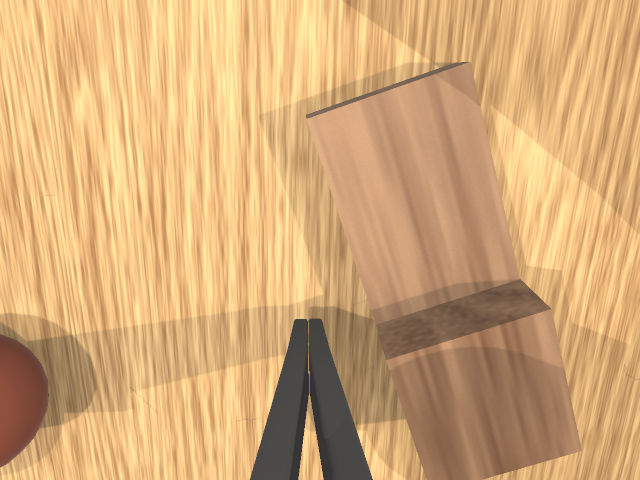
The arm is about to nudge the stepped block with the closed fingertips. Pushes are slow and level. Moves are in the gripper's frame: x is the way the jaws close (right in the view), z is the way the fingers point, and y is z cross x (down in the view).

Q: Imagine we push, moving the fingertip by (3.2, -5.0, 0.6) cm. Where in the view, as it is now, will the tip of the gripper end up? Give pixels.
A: (401, 208)

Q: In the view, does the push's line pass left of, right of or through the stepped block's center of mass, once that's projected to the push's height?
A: Left of it

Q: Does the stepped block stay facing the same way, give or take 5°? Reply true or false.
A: false

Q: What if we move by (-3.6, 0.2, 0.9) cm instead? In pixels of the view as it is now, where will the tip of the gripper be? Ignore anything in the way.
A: (214, 335)

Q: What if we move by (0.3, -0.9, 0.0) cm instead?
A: (317, 322)

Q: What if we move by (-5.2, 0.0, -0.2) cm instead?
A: (162, 349)

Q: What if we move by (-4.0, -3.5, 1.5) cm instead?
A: (196, 239)
